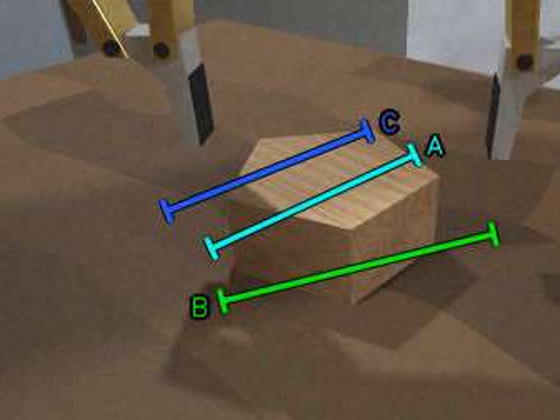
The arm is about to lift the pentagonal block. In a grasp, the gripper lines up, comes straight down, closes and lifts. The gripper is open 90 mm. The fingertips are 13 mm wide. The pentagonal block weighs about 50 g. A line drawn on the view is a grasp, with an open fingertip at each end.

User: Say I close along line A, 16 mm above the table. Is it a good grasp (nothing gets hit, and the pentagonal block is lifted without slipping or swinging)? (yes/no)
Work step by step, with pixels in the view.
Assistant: Open fingertips: (211, 248) and (414, 154)
Way in: clear.
The fingers overlap it by 12 mm from their tips.
Width at the pads: 66 mm
Once gripped, the pads press on it about 5° from head-on.
Weight: about 50 g
Center of mass: (331, 206), 4 mm horizontally from the middle of where it's gripped
The pads can hold that.
Answer: yes
